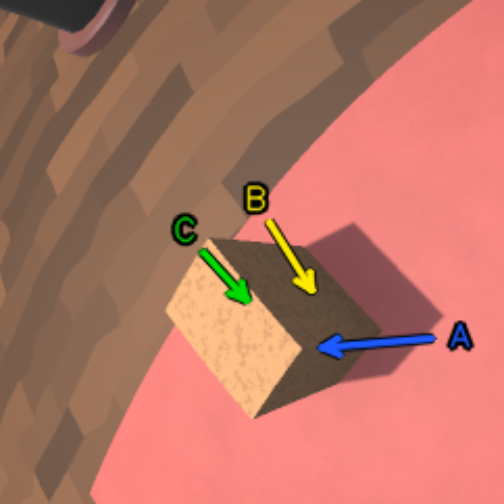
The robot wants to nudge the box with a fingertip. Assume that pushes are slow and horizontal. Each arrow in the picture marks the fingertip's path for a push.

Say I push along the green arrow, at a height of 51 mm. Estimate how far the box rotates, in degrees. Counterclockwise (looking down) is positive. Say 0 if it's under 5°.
0
